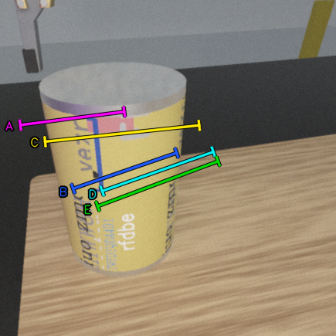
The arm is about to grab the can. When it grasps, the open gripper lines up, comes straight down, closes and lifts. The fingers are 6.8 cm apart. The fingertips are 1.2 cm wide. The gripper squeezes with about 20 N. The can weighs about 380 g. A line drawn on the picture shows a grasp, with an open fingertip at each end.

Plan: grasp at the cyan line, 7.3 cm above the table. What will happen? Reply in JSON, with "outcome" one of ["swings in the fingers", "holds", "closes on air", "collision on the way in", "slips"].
{"outcome": "slips"}
